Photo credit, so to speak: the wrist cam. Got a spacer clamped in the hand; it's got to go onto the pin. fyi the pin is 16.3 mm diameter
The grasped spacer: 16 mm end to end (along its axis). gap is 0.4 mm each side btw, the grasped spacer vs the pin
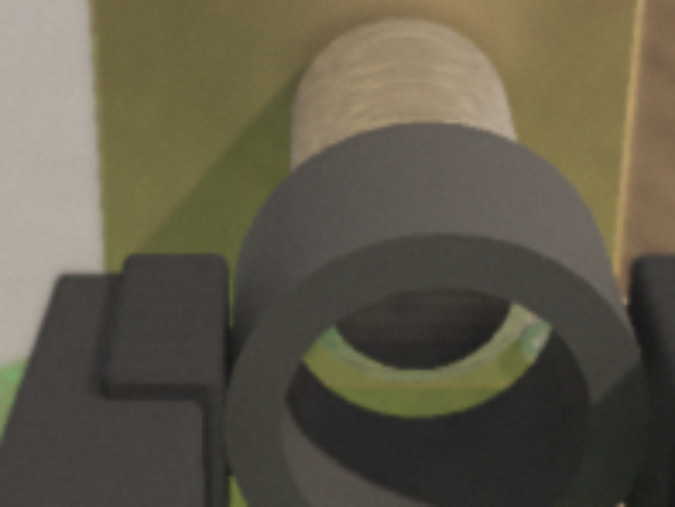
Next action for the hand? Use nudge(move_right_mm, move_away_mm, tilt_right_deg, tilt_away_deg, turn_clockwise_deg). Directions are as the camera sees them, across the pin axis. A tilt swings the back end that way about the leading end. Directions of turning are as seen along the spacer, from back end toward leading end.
nudge(0.0, 0.0, 0, 0, 0)
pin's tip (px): (419, 285)
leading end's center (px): (420, 297)
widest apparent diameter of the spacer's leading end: 377 px
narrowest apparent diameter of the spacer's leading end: 335 px
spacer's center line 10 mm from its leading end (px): (430, 374)
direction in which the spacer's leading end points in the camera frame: [0.00, -0.51, 0.86]
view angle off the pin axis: 26 deg
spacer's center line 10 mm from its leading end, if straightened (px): (430, 374)
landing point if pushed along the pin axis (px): (419, 285)
